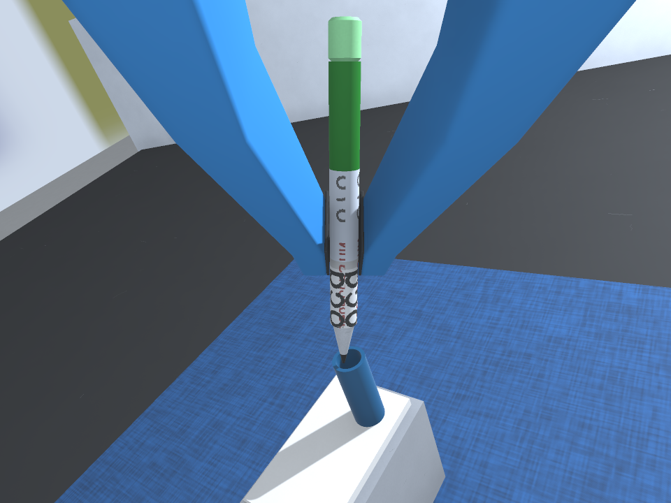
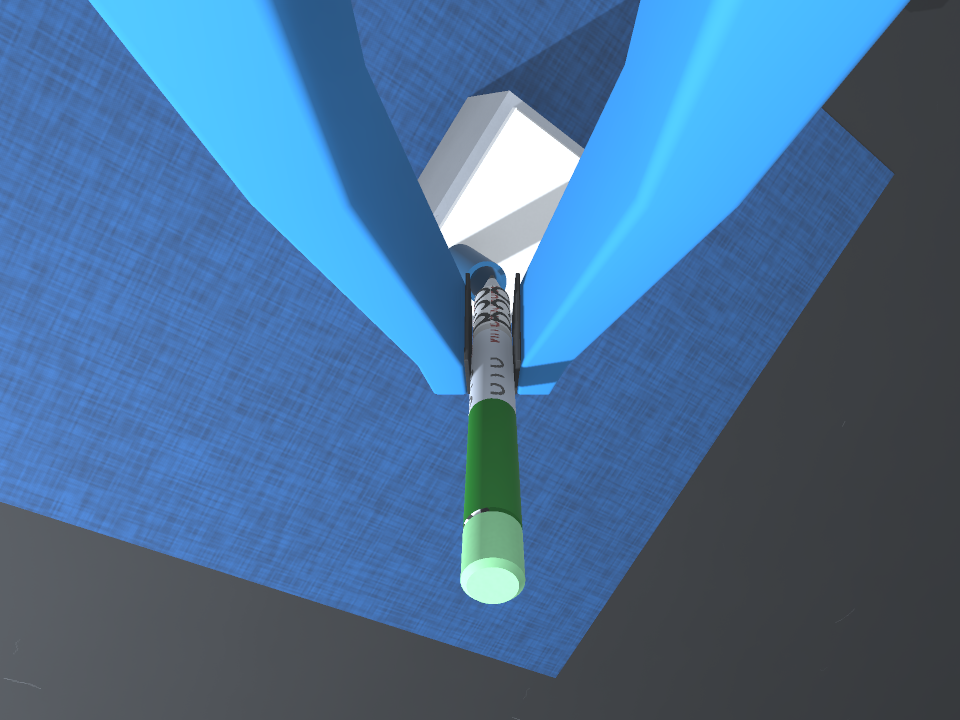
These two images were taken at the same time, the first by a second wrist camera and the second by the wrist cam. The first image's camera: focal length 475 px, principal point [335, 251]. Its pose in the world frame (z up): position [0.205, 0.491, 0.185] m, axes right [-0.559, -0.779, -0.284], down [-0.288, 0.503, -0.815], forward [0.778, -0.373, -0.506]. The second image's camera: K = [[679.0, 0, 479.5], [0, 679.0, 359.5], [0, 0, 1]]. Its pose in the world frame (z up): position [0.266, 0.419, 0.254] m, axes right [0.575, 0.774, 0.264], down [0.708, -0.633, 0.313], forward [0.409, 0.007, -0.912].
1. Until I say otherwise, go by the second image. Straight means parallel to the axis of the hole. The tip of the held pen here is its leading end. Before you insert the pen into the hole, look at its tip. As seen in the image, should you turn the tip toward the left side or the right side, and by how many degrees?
The left side, 16 degrees

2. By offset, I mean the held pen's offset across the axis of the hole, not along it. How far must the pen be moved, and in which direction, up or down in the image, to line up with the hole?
2 mm down

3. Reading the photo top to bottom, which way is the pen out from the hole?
Toward the top

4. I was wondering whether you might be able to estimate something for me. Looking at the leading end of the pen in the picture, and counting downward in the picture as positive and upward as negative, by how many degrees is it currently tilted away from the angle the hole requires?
-11°
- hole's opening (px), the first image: [348, 358]
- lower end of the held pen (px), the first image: [343, 362]
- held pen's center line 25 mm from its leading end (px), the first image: [343, 306]
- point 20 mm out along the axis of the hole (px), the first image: [334, 321]
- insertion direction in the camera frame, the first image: [0.28, 0.81, 0.51]
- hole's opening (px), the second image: [485, 282]
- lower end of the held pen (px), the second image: [491, 276]
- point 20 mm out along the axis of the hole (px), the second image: [504, 297]
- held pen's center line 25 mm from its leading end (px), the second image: [492, 311]
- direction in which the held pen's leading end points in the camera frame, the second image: [0.01, -0.50, 0.87]
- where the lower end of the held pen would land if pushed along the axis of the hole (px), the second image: [491, 276]
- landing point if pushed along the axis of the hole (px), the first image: [343, 363]

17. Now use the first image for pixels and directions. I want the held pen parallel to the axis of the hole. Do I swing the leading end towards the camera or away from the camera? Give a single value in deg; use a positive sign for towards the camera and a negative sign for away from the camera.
-7

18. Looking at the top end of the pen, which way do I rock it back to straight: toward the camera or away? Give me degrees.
Toward the camera, 7°
